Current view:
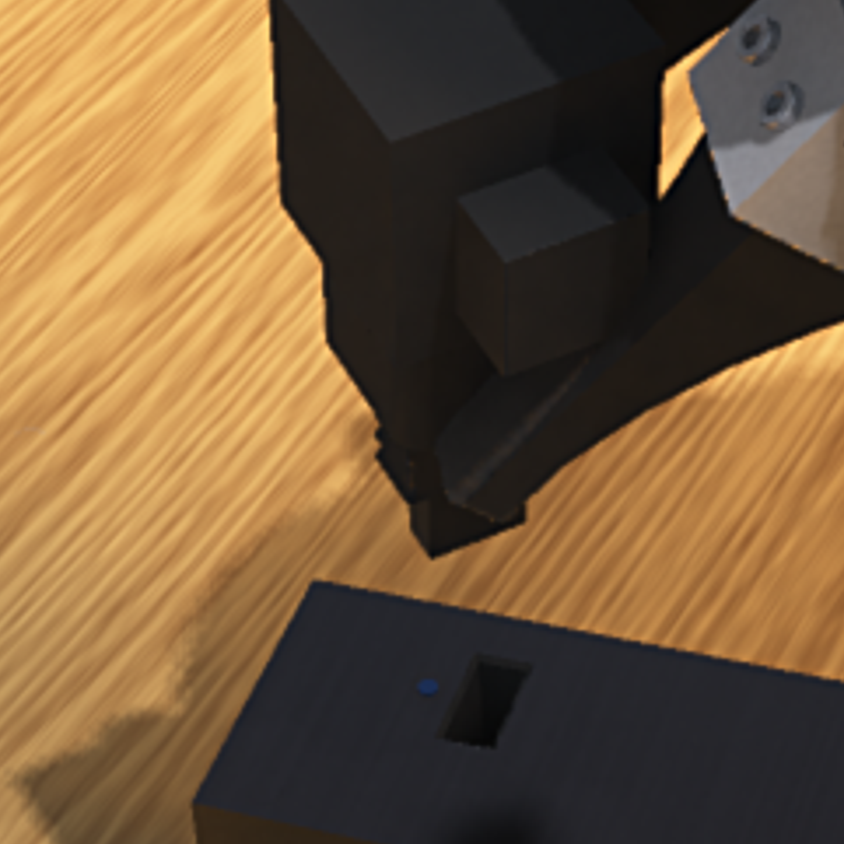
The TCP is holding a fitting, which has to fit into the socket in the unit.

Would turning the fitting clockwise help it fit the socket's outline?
No.

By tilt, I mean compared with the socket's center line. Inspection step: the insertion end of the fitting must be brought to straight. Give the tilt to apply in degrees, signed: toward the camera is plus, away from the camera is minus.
8°

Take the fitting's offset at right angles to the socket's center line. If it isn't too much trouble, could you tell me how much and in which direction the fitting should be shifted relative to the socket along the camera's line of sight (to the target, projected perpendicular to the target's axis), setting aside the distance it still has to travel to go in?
2.8 mm toward the camera

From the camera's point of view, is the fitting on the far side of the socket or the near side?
The far side

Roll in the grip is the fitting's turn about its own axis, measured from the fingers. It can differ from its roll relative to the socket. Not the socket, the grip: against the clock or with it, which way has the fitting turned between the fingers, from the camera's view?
against

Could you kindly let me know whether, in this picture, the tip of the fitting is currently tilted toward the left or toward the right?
The tip is tilted toward the left.

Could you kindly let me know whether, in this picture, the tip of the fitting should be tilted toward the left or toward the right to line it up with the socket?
The tip should be tilted toward the right.
